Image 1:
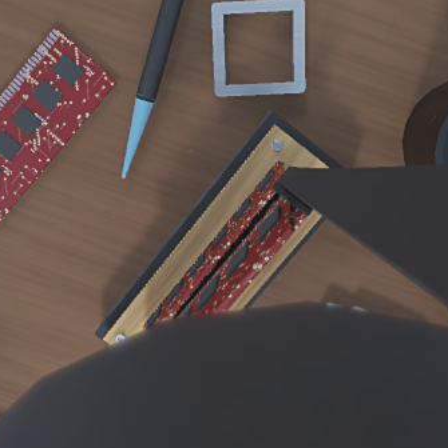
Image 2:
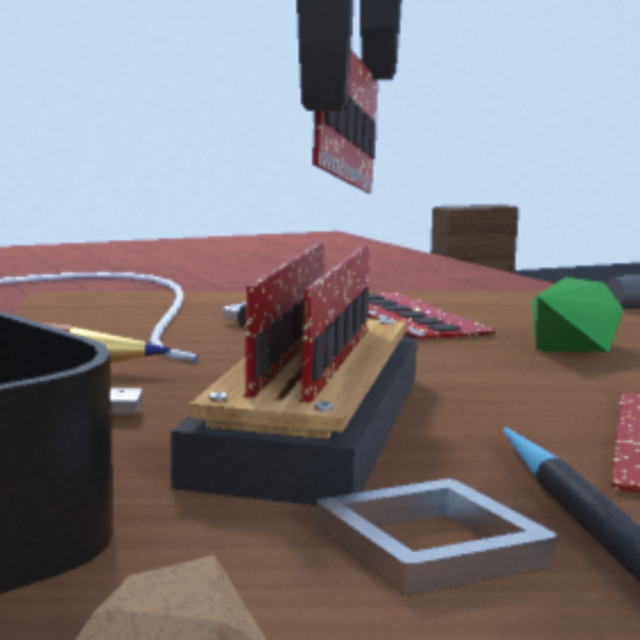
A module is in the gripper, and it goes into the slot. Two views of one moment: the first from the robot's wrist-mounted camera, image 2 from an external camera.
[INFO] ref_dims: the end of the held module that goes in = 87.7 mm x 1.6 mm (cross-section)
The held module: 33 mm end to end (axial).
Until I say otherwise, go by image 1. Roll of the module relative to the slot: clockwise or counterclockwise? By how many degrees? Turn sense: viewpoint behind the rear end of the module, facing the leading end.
Counterclockwise, 1 degree
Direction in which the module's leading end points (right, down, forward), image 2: [-0.05, 1.00, 0.09]
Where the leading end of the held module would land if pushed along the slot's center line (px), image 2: [340, 360]

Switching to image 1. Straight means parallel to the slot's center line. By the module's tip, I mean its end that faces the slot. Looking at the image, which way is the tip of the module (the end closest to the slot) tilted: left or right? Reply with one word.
right
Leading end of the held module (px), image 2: [346, 181]

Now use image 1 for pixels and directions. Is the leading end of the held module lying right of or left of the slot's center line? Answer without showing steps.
Left
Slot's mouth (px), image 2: [313, 358]
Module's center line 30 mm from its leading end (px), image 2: [353, 66]
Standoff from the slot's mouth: 49.1 mm
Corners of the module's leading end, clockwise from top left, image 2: [313, 166], [320, 166], [370, 193], [365, 193]
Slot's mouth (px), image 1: [224, 259]
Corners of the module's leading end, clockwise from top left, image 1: [285, 191], [290, 194], [133, 374], [130, 371]
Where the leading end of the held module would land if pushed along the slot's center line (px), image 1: [210, 247]

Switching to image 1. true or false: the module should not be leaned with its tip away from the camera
false

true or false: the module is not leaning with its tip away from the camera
true
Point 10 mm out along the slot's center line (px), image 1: [224, 266]

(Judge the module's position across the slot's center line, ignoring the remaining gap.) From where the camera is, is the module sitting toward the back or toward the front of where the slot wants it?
front

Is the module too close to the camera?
Yes.
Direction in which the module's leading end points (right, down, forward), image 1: [0.15, -0.33, 0.93]
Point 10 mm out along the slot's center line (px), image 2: [314, 323]
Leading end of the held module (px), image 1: [203, 290]

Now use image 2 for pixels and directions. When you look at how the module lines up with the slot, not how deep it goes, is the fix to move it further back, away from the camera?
Yes

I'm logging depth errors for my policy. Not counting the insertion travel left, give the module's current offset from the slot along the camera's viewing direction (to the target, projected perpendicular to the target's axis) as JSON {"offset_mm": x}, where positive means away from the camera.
{"offset_mm": -1.6}
